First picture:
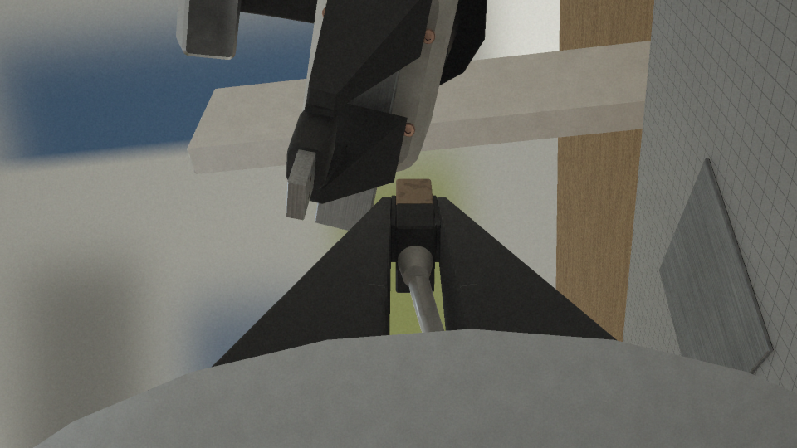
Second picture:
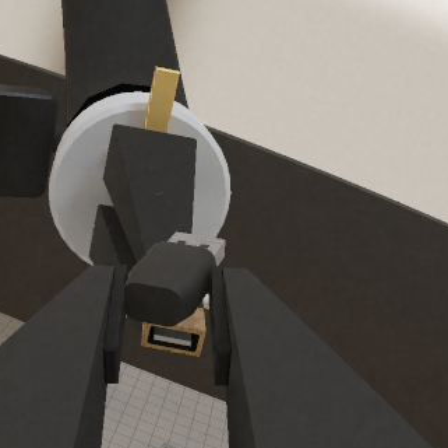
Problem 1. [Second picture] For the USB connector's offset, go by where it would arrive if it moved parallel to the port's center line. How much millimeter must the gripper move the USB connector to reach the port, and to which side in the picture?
7 mm to the left
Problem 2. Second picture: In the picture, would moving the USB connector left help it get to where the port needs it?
Yes
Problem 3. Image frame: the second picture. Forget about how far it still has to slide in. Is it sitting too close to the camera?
Yes
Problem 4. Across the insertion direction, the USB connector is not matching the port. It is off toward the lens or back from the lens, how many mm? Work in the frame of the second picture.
Toward the lens, 27 mm.
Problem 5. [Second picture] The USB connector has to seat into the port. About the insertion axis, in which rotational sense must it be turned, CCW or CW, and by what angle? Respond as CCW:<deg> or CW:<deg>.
CW:9.8
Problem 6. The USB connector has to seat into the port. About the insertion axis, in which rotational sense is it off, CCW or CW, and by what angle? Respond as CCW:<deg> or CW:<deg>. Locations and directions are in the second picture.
CCW:9.8
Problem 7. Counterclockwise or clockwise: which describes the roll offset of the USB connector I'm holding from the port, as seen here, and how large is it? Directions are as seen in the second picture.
Counterclockwise, 9.8°.
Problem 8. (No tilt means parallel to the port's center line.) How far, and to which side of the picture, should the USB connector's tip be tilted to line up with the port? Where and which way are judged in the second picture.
19.1° to the left
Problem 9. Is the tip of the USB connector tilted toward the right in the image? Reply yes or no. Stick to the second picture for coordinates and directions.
yes
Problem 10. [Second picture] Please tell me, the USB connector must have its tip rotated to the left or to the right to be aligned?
To the left.
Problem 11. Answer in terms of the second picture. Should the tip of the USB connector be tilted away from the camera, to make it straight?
Yes
